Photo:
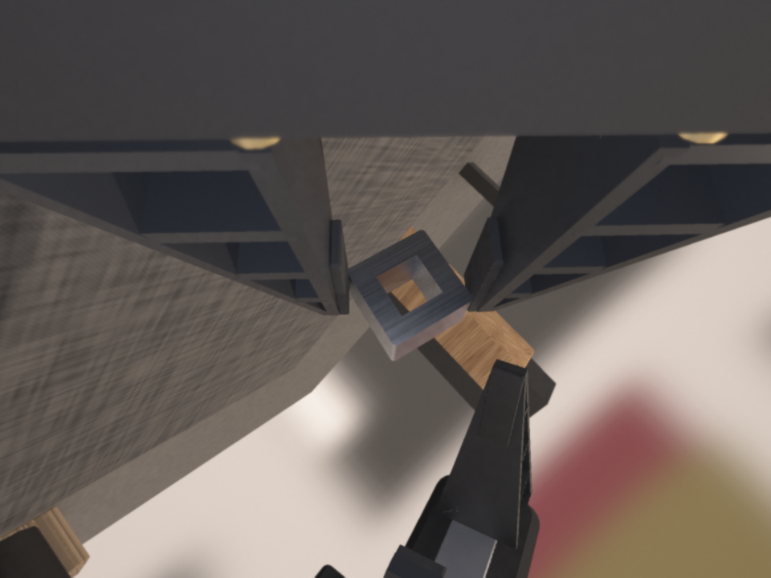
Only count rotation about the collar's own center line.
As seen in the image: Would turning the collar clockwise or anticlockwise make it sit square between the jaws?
clockwise
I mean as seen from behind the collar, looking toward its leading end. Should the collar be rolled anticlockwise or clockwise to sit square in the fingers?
clockwise
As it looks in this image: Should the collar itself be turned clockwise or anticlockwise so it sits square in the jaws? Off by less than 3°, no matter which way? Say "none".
clockwise
